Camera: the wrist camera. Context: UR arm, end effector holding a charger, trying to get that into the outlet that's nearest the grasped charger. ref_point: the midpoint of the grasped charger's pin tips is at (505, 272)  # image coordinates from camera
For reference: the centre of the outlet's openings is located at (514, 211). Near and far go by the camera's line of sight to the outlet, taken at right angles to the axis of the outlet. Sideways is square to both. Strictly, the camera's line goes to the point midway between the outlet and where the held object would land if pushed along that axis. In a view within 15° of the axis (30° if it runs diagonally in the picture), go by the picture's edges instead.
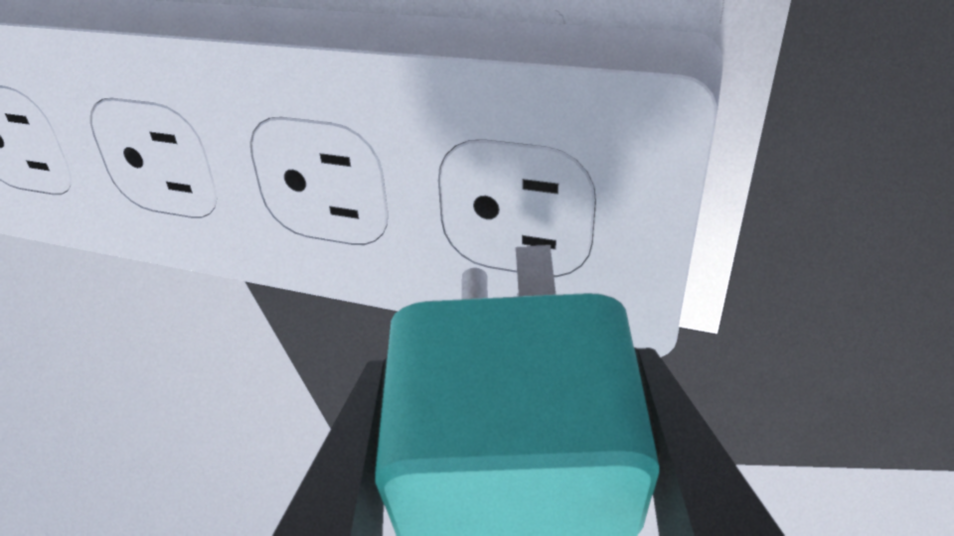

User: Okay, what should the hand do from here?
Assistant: Tilt the charger's rear end 22° left and 3° to the near side, pivoting on its tip. Shift the charger 4.2 mm left and 4.7 mm to the near side. Then slide it straight in.
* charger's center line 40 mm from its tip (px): (515, 470)
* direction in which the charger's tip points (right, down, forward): [-0.01, -0.73, 0.69]
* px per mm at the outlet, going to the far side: 4.2
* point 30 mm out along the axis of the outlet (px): (463, 300)
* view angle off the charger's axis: 47°
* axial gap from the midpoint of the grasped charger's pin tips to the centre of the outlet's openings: 12.5 mm
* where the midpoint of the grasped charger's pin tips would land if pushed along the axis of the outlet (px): (523, 238)
